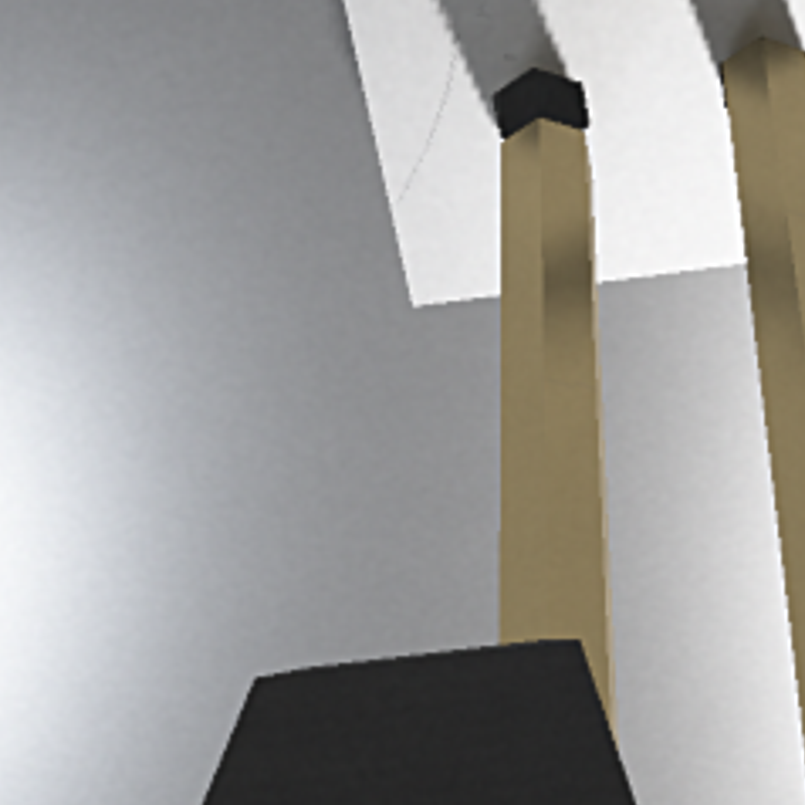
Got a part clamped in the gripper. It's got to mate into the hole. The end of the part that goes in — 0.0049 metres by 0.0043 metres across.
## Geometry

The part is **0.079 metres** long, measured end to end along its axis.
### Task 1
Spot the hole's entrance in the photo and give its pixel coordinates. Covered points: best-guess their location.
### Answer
(541, 110)
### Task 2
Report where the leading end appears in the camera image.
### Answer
(546, 154)
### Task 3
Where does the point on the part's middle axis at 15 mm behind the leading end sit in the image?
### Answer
(550, 350)
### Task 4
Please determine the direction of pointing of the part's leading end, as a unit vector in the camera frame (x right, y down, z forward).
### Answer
[-0.01, -0.48, 0.88]
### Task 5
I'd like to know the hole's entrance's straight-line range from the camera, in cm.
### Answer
14.2 cm
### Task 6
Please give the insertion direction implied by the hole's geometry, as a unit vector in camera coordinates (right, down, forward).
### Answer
[-0.01, -0.48, 0.88]
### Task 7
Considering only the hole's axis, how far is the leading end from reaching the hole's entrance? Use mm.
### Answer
2 mm
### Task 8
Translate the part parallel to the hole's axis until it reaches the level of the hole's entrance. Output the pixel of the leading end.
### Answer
(546, 135)
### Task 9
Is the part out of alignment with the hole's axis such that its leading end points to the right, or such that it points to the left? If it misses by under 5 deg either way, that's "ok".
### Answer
ok
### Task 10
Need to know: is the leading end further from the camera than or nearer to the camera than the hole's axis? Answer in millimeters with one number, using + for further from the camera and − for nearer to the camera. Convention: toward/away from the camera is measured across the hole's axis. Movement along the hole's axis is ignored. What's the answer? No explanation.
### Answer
+2
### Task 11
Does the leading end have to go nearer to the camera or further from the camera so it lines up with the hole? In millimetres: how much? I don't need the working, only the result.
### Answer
2 mm nearer
